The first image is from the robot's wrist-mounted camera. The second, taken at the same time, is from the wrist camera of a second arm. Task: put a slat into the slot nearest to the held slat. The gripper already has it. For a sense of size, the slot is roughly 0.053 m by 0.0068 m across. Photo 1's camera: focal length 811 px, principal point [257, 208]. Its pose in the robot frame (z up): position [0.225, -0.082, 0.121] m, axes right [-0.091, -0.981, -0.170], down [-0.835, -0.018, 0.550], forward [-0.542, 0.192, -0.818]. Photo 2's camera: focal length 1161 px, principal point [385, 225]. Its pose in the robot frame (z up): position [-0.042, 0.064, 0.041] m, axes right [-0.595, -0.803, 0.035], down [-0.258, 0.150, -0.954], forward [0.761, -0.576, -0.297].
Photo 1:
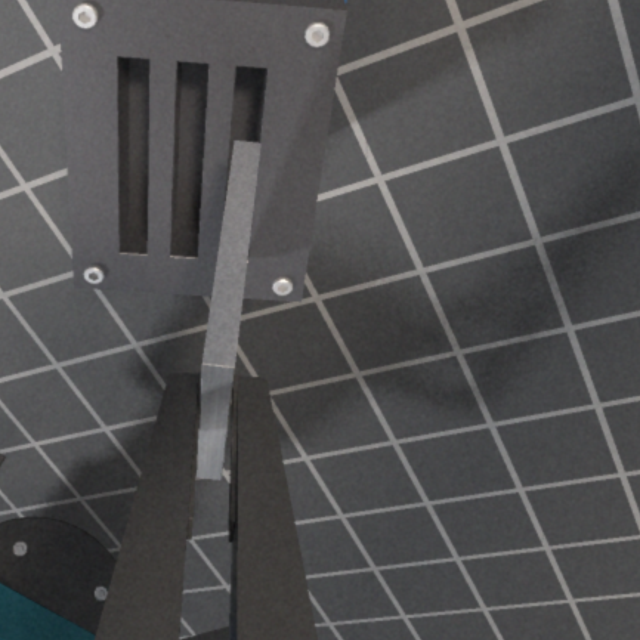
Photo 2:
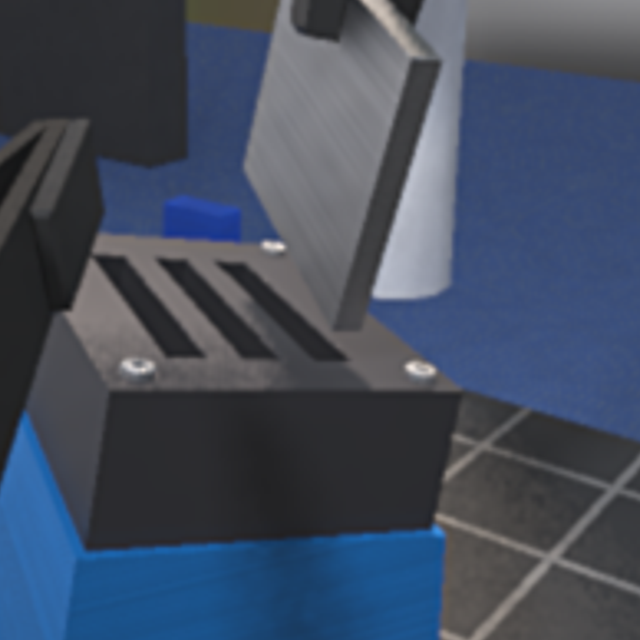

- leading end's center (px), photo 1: [240, 219]
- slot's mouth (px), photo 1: [242, 171]
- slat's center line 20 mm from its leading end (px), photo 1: [230, 295]
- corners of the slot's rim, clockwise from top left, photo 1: [236, 66], [267, 68], [247, 261], [220, 259]
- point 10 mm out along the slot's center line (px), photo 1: [242, 195]
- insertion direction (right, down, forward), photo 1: [-0.01, -0.57, 0.82]
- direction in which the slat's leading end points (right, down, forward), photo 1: [0.09, -0.78, 0.62]
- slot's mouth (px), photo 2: [276, 305]
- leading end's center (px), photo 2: [296, 243]
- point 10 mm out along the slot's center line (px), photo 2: [285, 254]
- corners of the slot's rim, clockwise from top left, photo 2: [214, 260], [245, 262], [351, 360], [314, 360]
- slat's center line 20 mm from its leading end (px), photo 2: [321, 146]
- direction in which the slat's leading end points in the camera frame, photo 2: [-0.25, 0.83, 0.49]
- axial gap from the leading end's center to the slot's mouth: 13.3 mm
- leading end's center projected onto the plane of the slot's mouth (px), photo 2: [284, 313]
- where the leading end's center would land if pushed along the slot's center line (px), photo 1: [240, 186]

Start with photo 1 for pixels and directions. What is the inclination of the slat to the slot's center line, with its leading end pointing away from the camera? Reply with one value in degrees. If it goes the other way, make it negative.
-16.9

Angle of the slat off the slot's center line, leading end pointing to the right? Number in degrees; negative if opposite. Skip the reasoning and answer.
5.0

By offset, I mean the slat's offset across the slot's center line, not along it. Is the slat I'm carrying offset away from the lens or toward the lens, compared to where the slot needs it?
It's offset away from the lens.

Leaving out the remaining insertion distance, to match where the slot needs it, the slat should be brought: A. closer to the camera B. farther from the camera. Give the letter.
A

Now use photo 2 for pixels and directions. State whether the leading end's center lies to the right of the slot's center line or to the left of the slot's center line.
right

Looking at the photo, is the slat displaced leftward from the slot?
No
